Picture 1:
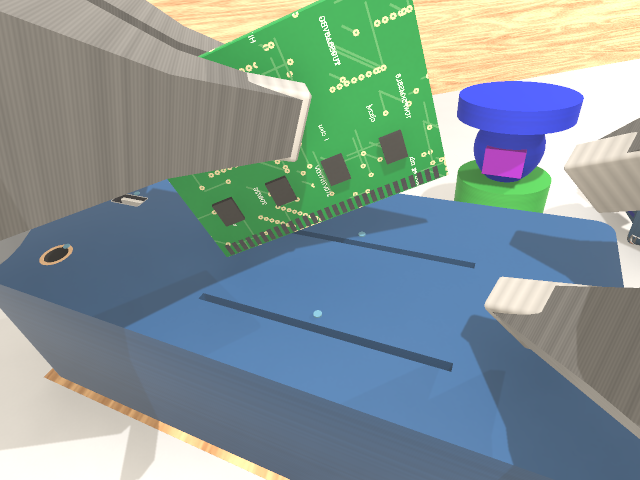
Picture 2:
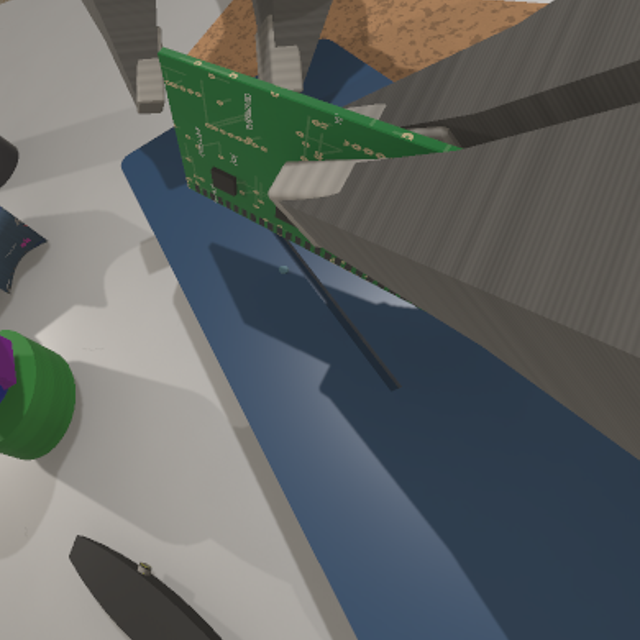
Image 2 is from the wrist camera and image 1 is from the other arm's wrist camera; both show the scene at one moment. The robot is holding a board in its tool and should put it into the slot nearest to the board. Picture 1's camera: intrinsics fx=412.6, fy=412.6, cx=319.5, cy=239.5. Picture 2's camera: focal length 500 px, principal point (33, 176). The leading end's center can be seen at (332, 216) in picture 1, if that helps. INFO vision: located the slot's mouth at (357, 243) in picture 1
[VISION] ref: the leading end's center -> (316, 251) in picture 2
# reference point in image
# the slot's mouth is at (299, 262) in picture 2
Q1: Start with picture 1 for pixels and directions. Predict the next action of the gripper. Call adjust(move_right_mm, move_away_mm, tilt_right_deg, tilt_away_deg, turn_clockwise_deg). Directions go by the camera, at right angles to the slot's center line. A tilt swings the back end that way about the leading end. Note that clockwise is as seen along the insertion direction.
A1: adjust(5.9, 0.6, 15, 4, 30)
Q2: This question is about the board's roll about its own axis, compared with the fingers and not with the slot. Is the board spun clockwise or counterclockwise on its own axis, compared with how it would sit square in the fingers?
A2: Clockwise
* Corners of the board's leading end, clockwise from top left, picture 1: (230, 252), (442, 173), (444, 176), (230, 256)
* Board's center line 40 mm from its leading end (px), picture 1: (263, 69)
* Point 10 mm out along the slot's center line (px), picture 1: (355, 213)
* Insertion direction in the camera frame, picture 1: [0.11, 0.77, 0.62]
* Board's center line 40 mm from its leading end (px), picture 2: (340, 142)
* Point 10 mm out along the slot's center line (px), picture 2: (289, 240)
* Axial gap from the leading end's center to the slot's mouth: 10.2 mm
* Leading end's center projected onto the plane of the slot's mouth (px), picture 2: (326, 273)
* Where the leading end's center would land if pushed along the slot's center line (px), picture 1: (335, 246)
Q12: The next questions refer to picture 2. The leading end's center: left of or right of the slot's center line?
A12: Right
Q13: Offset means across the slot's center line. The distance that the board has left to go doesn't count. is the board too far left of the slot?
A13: no
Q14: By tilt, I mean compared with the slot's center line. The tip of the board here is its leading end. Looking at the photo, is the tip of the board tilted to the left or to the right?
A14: To the left.
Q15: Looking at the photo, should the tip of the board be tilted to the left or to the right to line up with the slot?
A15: To the right.
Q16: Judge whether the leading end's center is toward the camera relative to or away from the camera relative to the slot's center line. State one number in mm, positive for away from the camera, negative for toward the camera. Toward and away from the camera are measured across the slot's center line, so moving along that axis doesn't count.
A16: -4.4
